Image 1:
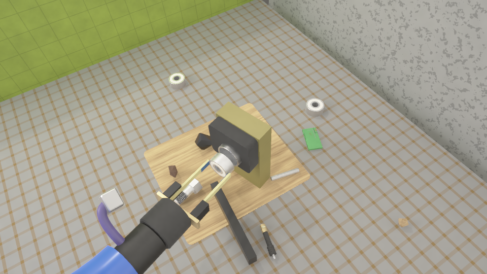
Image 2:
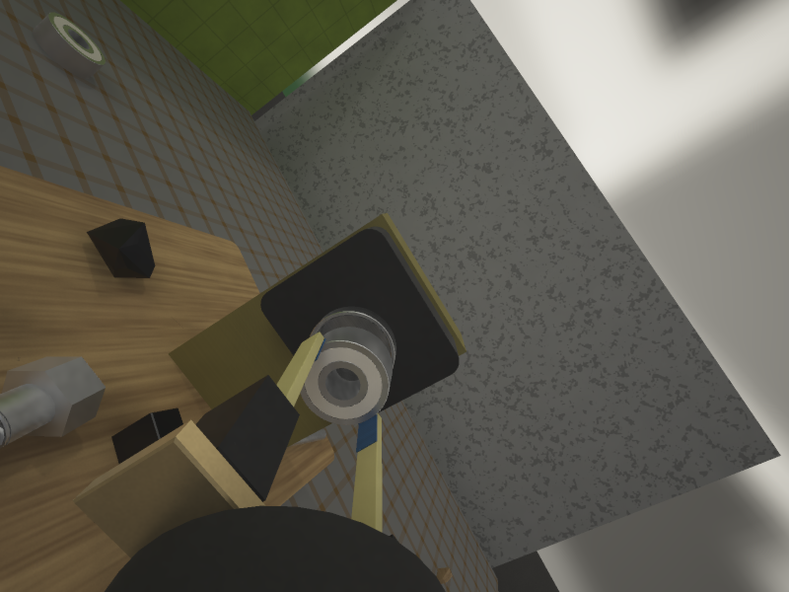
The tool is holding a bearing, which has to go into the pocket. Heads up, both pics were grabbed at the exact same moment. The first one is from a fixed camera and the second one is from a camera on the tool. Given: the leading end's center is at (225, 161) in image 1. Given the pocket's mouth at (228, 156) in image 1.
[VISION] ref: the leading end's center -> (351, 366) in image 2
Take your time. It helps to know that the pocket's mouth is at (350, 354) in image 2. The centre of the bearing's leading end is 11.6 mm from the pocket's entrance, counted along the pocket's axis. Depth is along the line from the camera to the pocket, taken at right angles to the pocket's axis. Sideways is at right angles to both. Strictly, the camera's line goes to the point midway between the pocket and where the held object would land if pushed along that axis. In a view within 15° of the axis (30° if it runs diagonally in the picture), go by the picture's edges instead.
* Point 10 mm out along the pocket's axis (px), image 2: (346, 361)
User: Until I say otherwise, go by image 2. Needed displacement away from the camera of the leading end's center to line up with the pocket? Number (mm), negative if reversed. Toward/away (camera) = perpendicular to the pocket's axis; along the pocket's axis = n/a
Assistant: -0.9
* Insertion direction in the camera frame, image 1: [0.63, -0.64, 0.44]
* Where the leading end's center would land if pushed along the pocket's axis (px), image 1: (229, 157)
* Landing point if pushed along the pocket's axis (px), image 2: (354, 357)
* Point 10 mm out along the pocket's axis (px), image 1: (224, 160)
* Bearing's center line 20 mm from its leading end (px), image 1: (218, 168)
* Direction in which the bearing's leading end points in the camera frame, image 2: [0.09, -0.25, 0.96]
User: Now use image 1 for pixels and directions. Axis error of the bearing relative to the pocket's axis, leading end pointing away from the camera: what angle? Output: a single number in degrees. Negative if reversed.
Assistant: 0
